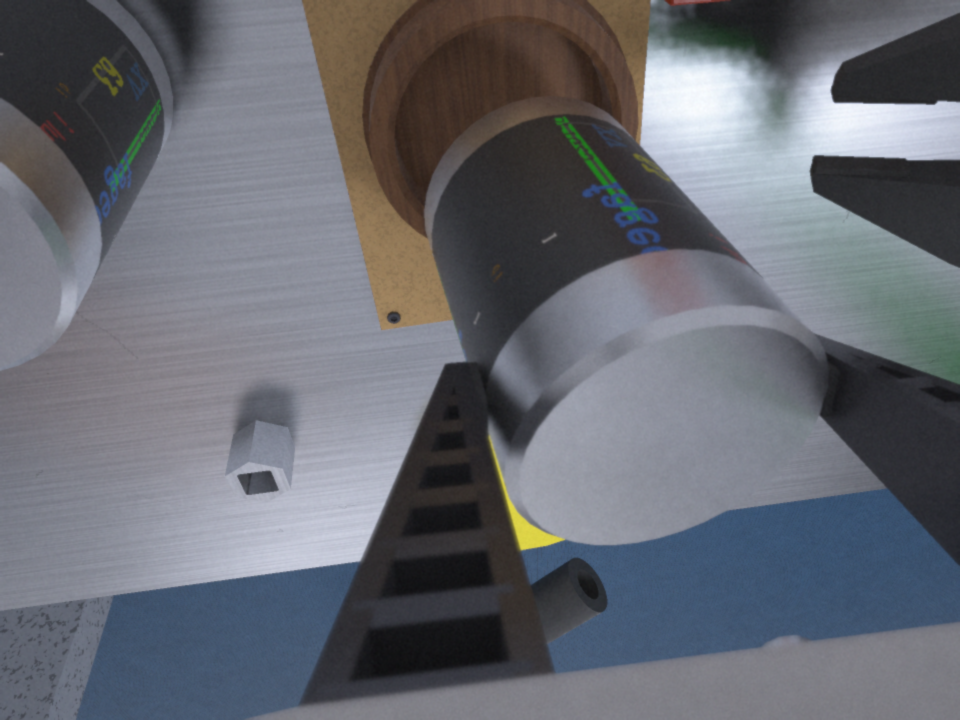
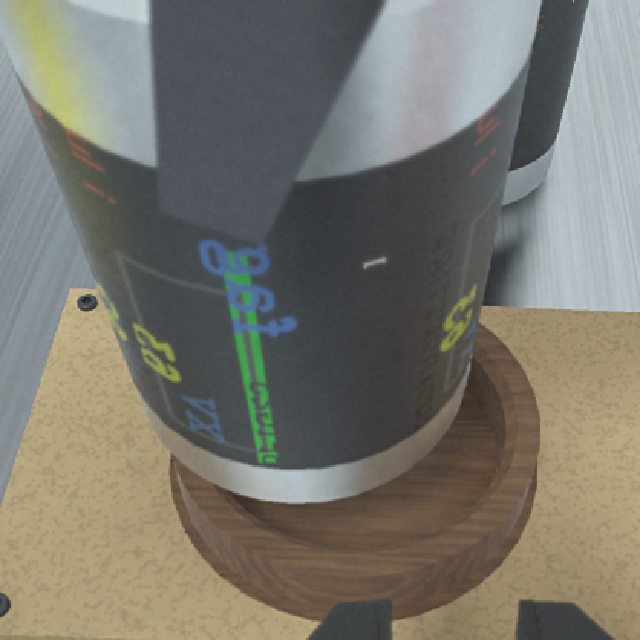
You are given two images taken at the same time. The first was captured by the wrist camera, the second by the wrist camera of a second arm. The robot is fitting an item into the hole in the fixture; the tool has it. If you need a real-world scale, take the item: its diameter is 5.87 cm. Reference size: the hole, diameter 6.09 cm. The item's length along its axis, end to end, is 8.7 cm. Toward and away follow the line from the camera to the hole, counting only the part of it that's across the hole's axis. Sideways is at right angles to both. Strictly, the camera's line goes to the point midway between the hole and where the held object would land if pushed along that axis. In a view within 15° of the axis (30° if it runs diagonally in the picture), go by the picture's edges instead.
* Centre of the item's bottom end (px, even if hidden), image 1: (532, 204)
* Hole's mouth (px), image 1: (506, 142)
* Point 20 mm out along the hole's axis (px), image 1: (517, 176)
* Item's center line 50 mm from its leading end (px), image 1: (598, 319)
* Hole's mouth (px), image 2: (356, 411)
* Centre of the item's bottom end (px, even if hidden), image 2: (304, 363)
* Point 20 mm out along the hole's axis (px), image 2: (358, 342)
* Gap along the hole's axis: 18.2 mm
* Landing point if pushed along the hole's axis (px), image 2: (307, 424)
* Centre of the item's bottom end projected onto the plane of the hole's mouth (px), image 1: (521, 173)
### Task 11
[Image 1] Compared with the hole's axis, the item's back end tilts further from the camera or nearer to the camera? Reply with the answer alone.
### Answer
Further
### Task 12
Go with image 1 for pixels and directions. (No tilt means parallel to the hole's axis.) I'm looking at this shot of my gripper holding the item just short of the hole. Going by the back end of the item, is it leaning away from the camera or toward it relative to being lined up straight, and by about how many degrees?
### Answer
Away from the camera, 2°
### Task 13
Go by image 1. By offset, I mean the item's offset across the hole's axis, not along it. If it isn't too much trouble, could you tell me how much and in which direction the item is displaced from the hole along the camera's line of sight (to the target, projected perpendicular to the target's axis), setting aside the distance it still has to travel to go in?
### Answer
10.3 mm away from the camera
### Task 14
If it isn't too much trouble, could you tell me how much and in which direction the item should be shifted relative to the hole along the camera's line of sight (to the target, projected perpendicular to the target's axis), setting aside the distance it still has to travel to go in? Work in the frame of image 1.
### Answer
10.3 mm toward the camera
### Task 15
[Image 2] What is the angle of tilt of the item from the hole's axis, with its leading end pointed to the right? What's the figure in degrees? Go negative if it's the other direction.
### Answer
1
